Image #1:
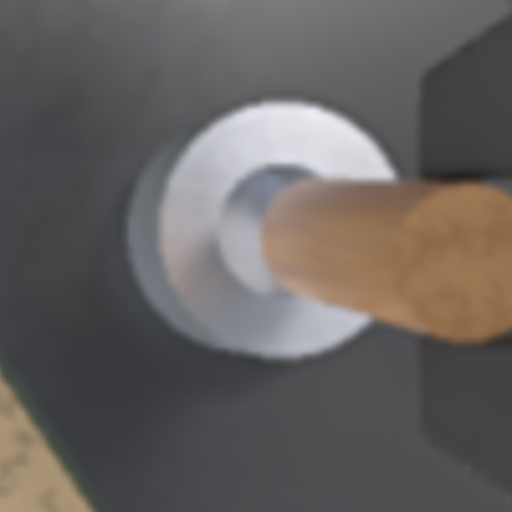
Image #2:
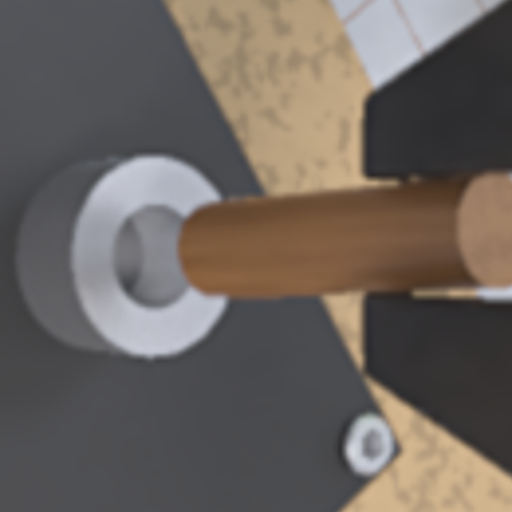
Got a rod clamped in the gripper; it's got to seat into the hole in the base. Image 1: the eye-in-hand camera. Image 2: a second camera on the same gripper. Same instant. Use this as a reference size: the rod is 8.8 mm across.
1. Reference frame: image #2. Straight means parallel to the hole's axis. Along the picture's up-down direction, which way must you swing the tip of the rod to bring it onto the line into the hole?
Upward

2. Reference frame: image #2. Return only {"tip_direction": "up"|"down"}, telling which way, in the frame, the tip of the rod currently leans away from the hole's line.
{"tip_direction": "down"}

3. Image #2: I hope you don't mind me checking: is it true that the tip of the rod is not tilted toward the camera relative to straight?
No

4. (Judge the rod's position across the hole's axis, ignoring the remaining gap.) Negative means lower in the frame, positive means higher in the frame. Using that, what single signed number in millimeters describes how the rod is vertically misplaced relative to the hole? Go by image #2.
+0.7 mm

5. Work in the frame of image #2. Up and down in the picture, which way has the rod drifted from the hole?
Up
